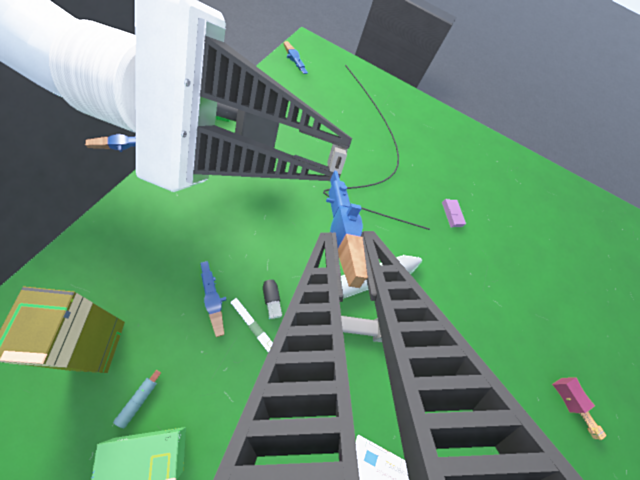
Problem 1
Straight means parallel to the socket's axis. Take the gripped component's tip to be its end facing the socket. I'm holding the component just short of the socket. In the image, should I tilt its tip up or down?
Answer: Down
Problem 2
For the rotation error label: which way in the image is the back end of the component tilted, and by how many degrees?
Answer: Right, 6°
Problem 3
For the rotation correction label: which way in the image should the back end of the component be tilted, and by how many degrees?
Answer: Left, 6°
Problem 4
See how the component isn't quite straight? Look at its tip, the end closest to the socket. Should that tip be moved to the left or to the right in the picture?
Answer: Right
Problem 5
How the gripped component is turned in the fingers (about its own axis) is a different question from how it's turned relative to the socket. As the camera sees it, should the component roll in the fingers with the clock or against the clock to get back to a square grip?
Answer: against the clock
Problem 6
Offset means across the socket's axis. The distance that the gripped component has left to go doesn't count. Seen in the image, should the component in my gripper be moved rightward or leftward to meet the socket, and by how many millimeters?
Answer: Rightward, 3.7 mm
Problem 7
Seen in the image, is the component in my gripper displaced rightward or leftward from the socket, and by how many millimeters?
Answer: Leftward, 3.7 mm
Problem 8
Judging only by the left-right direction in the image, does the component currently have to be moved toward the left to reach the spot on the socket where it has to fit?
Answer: No
